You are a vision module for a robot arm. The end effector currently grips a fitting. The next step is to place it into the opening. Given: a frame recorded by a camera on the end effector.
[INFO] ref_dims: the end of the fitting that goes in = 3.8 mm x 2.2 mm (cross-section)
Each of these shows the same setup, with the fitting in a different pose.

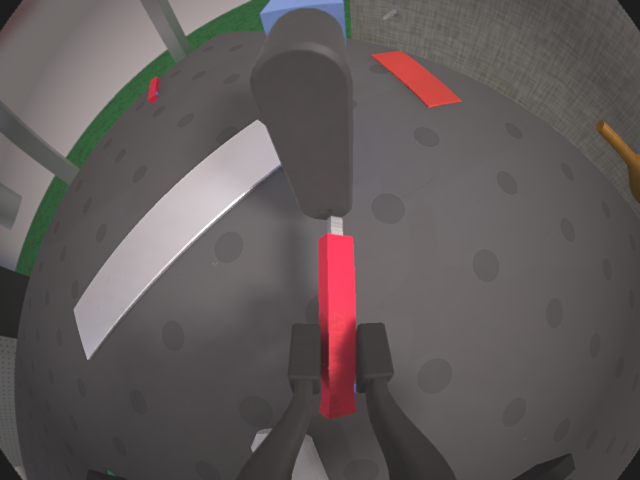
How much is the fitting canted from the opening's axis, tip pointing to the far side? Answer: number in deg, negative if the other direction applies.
-2.3
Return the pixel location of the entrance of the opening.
(325, 211)
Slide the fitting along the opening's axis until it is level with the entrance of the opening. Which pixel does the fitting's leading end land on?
(334, 212)
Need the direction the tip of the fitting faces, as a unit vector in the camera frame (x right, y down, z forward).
[-0.01, -0.96, 0.29]

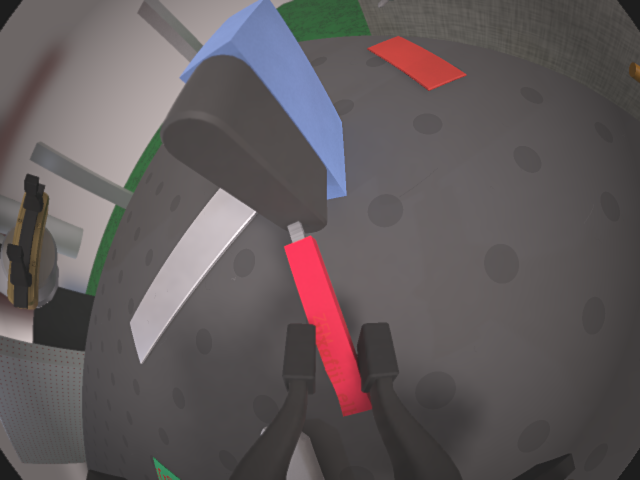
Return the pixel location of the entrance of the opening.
(302, 226)
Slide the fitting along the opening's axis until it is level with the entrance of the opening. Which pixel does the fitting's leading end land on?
(294, 221)
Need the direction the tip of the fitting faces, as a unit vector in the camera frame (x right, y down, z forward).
[-0.32, -0.90, 0.29]
